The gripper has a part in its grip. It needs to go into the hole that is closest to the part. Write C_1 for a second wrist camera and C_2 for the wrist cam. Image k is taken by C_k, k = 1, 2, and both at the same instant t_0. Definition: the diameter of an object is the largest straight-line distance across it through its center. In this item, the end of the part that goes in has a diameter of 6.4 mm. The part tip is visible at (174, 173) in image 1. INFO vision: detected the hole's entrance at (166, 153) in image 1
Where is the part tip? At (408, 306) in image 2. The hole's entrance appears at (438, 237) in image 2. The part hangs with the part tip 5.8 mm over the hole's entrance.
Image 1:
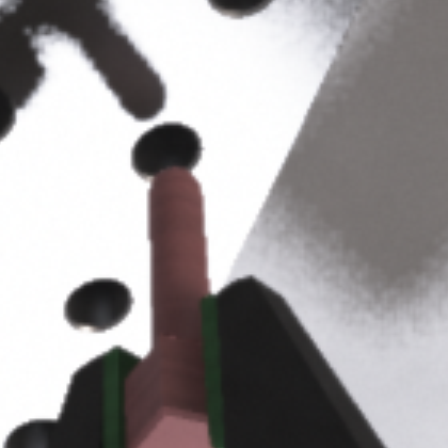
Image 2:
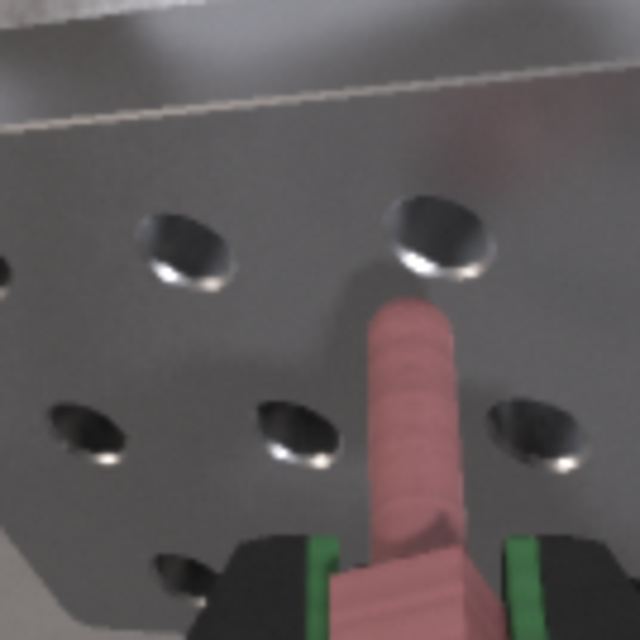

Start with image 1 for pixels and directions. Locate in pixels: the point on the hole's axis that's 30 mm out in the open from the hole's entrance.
(243, 345)

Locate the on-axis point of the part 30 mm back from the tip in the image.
(187, 436)

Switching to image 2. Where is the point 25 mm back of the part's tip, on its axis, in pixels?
(421, 621)

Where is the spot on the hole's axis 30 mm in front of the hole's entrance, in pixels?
(316, 585)

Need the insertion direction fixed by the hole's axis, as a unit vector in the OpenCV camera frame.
[0.30, -0.59, 0.75]

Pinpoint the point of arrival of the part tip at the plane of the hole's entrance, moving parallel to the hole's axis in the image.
(428, 248)

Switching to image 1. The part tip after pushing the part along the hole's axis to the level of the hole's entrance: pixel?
(162, 143)

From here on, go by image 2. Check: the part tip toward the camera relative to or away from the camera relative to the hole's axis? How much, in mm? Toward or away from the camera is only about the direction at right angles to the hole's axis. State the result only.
Away, 2 mm

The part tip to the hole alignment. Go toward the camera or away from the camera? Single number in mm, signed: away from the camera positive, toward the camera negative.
-2

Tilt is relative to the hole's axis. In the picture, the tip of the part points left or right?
left

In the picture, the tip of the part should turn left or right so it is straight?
right

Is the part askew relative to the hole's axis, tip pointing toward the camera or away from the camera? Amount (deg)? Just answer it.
Away, 4°

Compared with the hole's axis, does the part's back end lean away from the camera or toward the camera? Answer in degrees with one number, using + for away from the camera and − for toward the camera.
-4

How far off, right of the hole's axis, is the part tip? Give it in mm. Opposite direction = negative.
0

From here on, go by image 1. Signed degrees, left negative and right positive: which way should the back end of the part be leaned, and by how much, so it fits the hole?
+15°

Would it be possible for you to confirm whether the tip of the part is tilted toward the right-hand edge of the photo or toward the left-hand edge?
It is tilted toward the right-hand edge.
